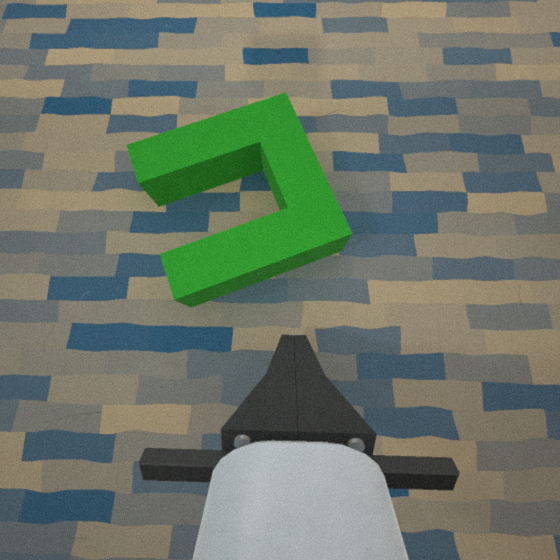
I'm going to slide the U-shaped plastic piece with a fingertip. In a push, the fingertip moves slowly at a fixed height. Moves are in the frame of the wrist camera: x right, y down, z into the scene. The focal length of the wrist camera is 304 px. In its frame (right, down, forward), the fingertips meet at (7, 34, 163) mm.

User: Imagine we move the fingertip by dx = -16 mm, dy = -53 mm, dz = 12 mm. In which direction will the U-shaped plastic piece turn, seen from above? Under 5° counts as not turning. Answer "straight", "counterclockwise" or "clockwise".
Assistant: straight

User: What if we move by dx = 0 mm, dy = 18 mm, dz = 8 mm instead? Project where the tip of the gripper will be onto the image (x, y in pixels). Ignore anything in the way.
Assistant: (292, 372)

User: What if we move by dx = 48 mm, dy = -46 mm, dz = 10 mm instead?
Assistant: (376, 259)
